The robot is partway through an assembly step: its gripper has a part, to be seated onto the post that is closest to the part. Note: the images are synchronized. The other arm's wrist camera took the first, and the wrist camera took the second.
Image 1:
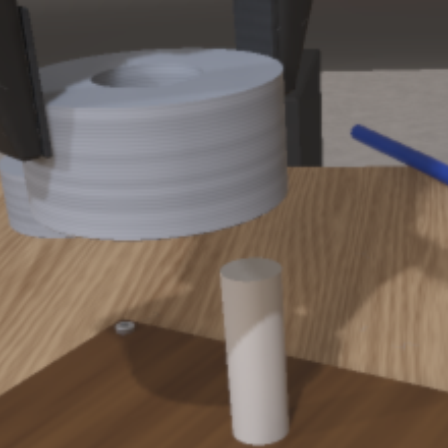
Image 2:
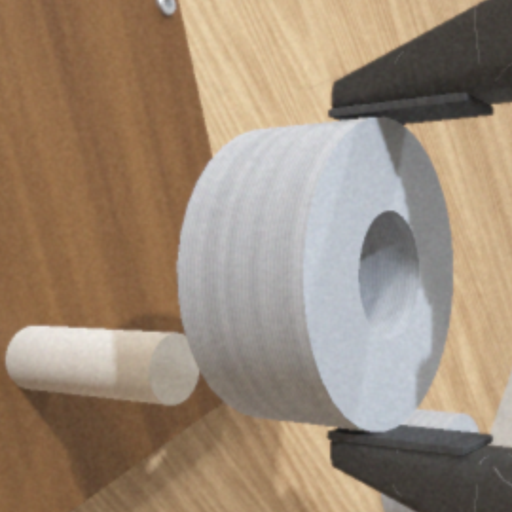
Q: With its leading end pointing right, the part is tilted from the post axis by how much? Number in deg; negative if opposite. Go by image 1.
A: 0
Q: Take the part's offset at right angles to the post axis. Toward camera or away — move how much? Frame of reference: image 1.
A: 5 mm away from the camera.
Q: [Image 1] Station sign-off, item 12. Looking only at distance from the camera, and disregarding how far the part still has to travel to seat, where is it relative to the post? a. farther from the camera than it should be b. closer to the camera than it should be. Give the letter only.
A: b
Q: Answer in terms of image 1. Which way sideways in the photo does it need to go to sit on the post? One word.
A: right
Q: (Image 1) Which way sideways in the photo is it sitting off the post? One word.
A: left
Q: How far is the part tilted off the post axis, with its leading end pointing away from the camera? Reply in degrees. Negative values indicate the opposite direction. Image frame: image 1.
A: -1
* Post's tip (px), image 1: (250, 269)
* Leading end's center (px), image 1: (160, 196)
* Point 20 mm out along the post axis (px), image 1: (244, 162)
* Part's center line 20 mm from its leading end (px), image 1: (147, 75)
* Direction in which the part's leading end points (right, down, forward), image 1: [0.05, 0.85, 0.52]
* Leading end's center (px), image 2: (276, 273)
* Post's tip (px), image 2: (175, 368)
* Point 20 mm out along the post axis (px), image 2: (275, 377)
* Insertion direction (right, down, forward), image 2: [-0.86, 0.00, 0.51]
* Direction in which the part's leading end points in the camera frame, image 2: [-0.87, -0.01, 0.50]
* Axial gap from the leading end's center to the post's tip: 17 mm
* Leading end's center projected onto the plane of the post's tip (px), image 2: (194, 273)
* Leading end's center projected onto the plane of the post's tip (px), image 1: (170, 286)
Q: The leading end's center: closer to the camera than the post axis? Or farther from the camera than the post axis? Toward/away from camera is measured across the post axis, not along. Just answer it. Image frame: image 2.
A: Farther
